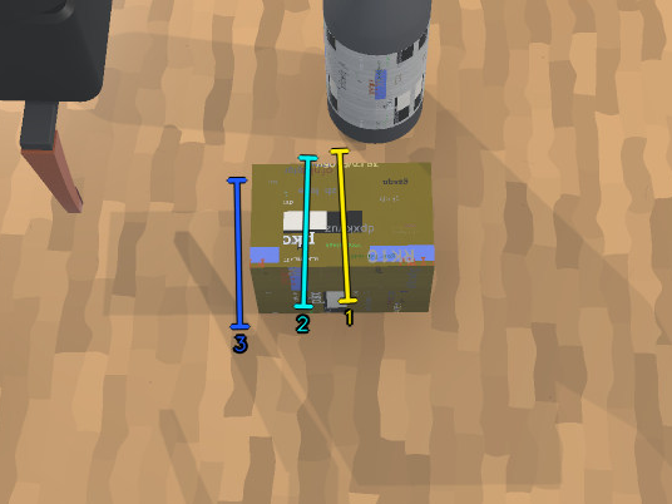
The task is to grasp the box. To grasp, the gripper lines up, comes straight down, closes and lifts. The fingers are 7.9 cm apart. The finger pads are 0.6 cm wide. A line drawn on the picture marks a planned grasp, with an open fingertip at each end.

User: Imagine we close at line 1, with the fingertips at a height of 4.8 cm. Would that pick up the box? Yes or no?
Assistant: Yes
